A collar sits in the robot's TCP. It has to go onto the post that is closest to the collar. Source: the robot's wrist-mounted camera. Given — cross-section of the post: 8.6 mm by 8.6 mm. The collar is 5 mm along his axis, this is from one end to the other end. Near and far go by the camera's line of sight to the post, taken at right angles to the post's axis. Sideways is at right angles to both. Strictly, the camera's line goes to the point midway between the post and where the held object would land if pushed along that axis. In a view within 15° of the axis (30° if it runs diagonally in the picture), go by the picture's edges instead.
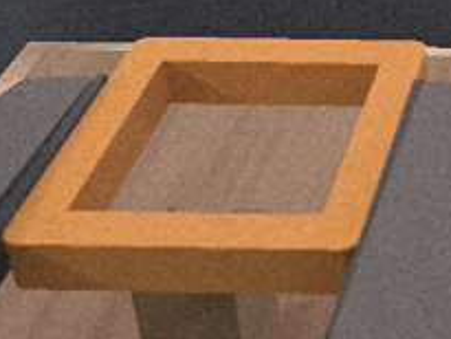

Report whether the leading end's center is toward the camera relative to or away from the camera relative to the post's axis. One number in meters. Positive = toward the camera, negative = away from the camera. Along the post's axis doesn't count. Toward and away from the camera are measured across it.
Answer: -0.0016
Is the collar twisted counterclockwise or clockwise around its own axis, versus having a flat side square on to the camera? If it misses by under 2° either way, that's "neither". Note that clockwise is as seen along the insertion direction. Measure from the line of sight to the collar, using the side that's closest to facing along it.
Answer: Clockwise
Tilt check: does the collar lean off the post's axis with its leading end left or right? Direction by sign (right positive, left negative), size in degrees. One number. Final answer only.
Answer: 0
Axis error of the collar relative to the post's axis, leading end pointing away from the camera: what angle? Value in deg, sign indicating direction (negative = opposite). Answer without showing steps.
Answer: 0
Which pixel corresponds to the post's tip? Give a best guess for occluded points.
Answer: [194, 227]
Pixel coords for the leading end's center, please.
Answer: [243, 176]
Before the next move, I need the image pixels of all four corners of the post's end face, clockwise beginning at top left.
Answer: [176, 206], [233, 207], [214, 248], [154, 247]
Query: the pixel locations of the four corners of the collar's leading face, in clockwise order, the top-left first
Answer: [146, 79], [432, 83], [363, 298], [9, 292]
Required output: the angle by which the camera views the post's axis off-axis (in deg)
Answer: 51
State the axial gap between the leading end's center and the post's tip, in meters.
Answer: 0.0026
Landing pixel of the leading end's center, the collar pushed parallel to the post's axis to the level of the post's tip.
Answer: [247, 200]
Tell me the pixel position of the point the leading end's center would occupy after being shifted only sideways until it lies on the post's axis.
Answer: [190, 202]
